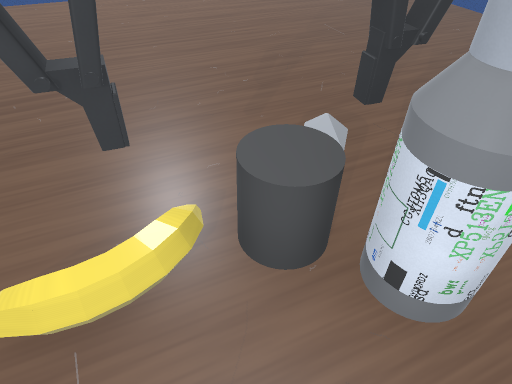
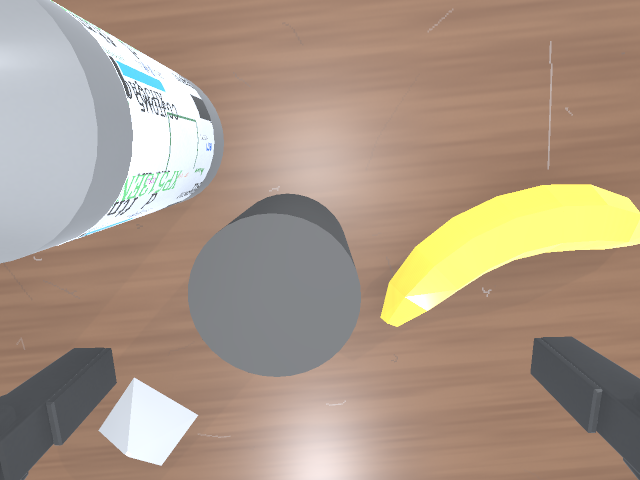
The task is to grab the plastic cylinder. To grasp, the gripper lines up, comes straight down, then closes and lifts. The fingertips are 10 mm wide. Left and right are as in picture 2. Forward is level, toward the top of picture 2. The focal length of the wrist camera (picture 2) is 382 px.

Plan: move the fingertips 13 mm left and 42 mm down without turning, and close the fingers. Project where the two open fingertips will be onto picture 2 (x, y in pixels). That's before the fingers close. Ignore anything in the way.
(139, 304) and (435, 297)

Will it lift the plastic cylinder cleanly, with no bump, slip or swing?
Yes
